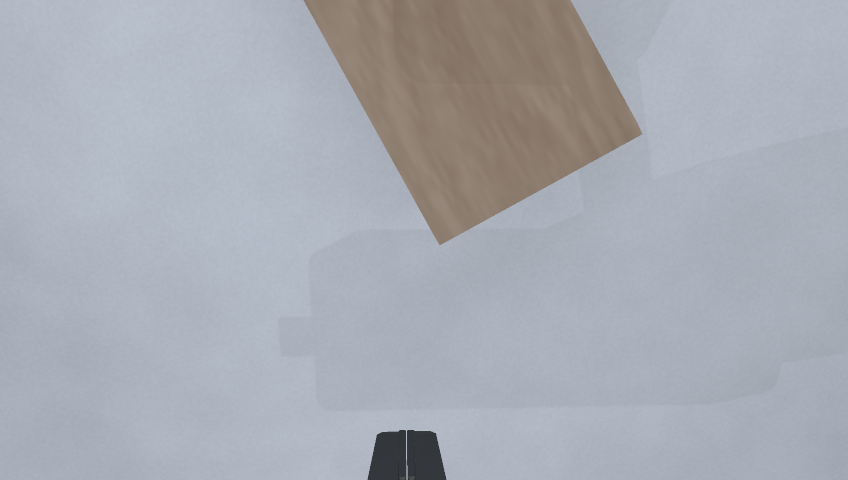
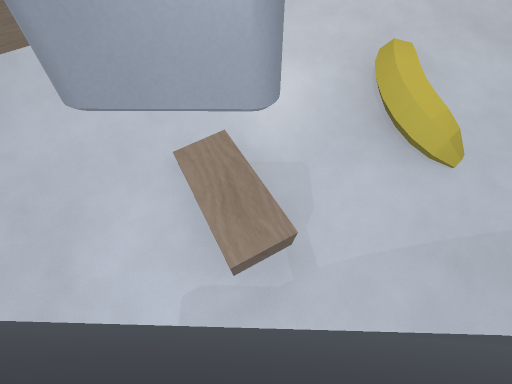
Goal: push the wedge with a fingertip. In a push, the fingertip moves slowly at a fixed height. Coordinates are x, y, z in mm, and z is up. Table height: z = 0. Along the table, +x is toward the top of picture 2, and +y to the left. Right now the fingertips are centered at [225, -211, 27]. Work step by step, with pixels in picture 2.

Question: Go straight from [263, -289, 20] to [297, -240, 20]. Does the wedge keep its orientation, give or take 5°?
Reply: Center of mass: [236, 207]
Path: [360, 283] to [269, 223]
The line of the push goes through the center of mass.
That leaves almost no lever to turn it.
Answer: Yes.
